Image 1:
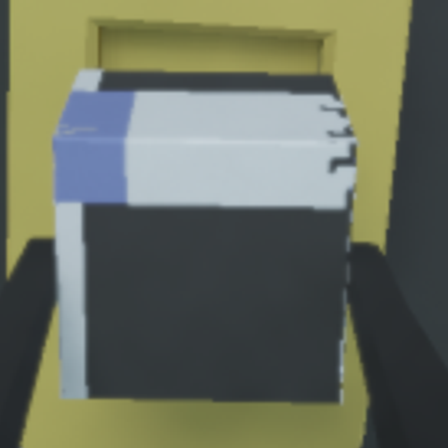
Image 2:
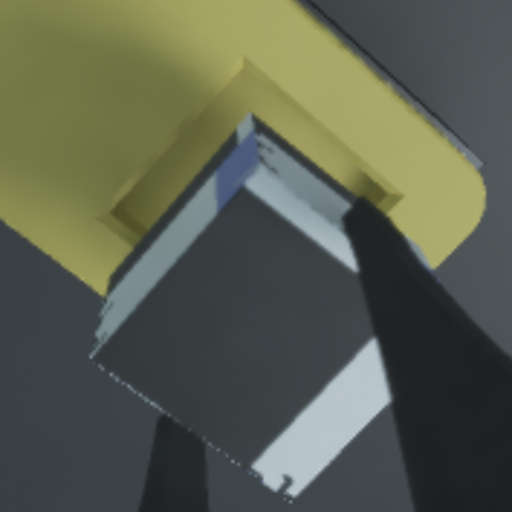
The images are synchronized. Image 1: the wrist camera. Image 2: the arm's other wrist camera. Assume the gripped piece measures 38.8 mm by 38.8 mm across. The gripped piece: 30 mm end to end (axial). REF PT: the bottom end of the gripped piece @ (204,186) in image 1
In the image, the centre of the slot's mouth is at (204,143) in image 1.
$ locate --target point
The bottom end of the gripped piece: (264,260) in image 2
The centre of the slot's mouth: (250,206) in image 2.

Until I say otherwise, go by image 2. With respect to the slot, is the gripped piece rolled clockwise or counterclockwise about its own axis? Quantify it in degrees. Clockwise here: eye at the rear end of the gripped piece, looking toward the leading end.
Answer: counterclockwise, 2.5°
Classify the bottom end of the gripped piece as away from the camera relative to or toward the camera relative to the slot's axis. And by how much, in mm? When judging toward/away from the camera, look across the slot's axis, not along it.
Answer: away, 0.5 mm
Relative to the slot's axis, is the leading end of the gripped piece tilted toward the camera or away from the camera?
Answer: away
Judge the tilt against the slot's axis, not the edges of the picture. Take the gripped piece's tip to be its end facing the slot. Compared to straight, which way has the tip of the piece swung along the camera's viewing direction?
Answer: Away from the camera
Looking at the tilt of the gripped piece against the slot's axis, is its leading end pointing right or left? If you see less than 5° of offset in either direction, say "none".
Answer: none
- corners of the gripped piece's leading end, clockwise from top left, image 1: (80,69), (331,73), (319,297), (85,292)
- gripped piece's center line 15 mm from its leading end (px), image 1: (203,228)
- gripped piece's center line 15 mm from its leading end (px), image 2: (269,298)
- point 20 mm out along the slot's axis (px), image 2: (259,249)
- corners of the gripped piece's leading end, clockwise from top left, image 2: (250,110), (419,245), (276,396), (110,275)
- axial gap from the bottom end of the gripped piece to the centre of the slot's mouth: 23.8 mm
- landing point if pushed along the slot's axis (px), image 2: (252,208)
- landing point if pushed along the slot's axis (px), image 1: (204,140)
